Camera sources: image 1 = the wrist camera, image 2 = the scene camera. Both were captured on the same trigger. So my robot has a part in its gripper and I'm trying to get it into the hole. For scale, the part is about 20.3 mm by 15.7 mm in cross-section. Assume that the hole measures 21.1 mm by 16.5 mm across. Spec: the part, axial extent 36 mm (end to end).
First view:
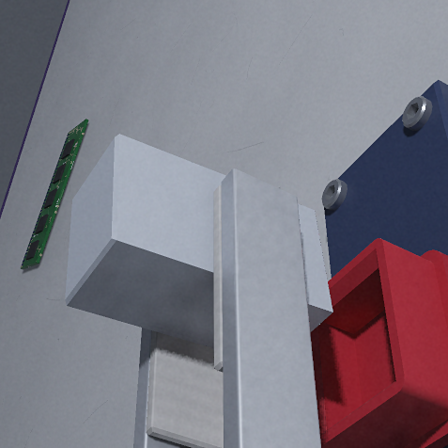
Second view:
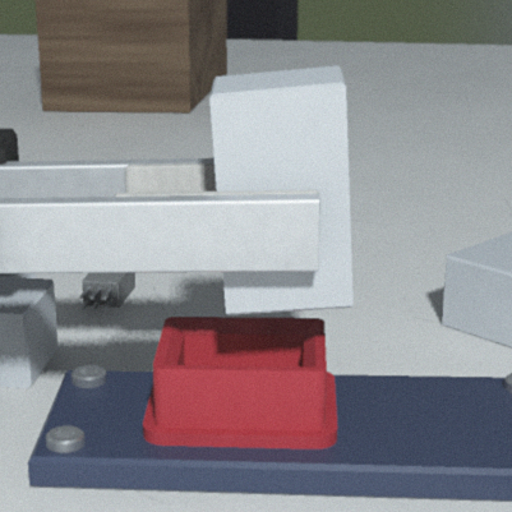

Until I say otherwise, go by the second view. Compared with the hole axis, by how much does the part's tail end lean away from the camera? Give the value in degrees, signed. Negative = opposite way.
0.6
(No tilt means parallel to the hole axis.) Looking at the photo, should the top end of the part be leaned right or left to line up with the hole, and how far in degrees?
Right, 3.7°
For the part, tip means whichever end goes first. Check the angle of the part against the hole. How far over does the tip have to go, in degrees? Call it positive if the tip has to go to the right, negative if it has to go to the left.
-3.7°
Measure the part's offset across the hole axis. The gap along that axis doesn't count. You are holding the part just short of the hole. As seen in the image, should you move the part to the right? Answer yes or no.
No
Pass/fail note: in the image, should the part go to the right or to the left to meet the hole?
To the left
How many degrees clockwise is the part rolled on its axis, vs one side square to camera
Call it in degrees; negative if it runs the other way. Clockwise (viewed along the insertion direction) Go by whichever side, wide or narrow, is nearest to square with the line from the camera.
0.3
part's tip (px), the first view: [296, 287]
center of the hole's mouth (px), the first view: [343, 343]
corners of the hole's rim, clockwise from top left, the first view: [308, 316], [369, 263], [386, 376], [317, 426]
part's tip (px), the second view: [288, 296]
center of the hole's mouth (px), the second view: [241, 342]
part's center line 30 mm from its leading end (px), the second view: [278, 117]
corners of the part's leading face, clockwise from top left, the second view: [232, 285], [345, 278], [349, 307], [229, 314]
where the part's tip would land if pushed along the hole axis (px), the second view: [287, 342]
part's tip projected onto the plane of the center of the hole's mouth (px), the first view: [338, 304]
